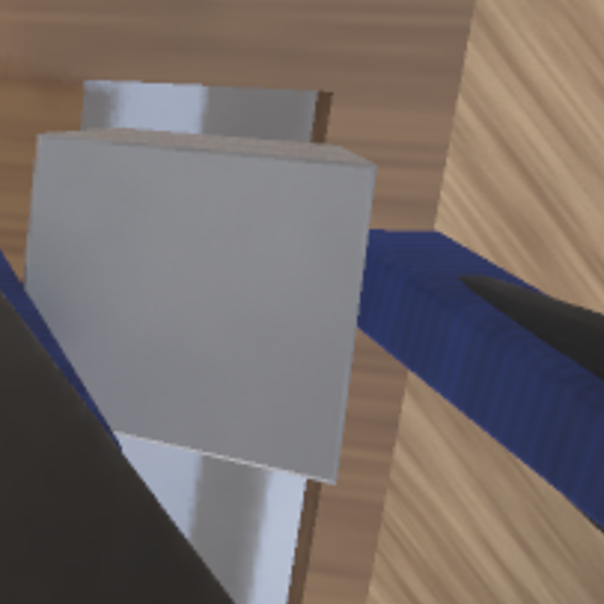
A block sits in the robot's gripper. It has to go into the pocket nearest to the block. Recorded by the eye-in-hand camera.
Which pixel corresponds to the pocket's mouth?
x=192, y=195

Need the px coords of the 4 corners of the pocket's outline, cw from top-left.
x=85, y=79, x=333, y=91, x=299, y=312, x=64, y=290

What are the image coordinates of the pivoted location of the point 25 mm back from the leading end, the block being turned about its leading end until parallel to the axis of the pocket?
x=269, y=294

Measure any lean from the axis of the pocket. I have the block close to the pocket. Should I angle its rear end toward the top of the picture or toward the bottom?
Bottom

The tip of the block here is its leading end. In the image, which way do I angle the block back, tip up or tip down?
Tip up

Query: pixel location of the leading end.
x=214, y=231

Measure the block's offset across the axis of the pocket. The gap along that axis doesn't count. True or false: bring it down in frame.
False

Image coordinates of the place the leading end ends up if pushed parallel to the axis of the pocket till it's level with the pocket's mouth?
x=189, y=202

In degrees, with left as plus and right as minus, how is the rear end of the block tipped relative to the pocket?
+16°

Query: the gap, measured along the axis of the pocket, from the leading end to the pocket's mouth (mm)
15.5
